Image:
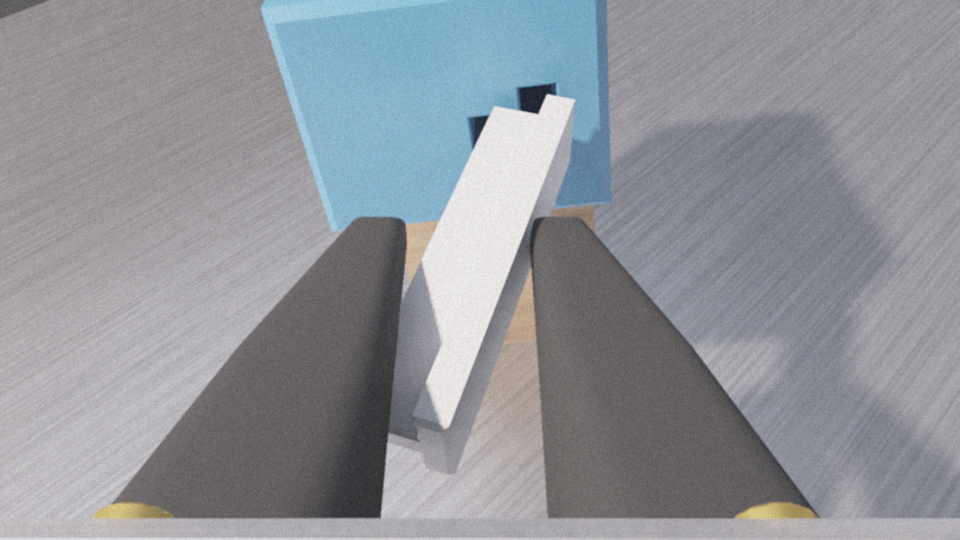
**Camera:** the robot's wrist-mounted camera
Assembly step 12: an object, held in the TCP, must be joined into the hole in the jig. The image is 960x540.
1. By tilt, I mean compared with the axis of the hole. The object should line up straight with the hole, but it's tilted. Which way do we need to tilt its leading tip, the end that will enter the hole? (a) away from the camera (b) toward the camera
a
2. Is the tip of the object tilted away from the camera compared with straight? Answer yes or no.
no
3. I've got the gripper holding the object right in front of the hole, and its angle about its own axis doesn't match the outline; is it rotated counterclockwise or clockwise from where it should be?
It's rotated 7.4° clockwise from where it should be.
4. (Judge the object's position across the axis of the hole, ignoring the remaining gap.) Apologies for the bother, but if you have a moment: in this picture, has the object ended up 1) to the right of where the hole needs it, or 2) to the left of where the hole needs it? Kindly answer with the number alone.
1
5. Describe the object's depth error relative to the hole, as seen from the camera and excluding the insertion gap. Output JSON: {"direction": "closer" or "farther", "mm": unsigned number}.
{"direction": "closer", "mm": 2.5}
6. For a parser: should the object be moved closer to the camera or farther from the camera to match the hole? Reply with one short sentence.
It should be moved farther from the camera.
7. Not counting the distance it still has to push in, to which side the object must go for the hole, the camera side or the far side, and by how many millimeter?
To the far side, 2.5 mm.
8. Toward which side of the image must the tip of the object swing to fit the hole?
Left
